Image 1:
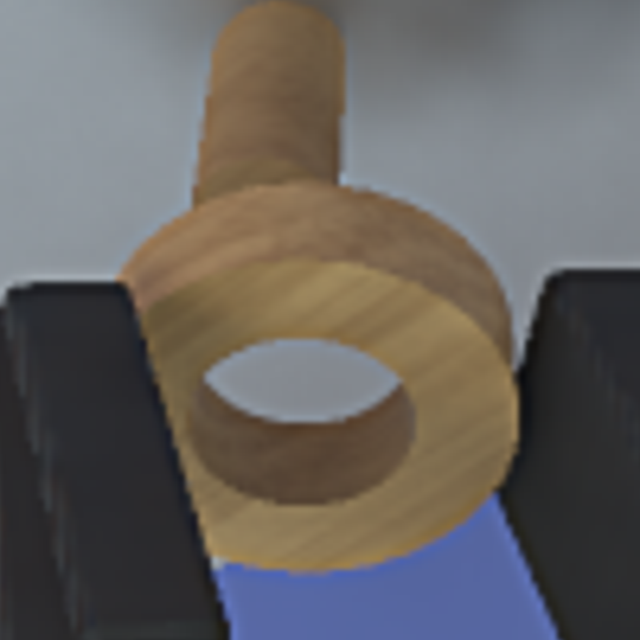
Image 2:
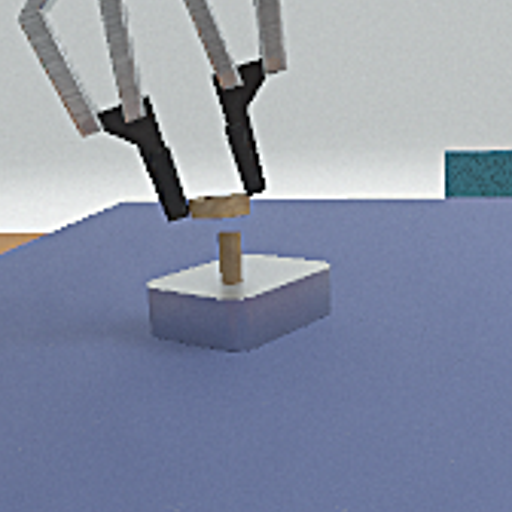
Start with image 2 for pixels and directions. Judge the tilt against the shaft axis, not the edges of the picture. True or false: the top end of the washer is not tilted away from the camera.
False
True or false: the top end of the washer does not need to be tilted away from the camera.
True
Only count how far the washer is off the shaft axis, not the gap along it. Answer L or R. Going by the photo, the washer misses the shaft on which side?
L
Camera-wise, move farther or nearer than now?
Nearer
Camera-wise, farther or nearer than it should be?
Farther
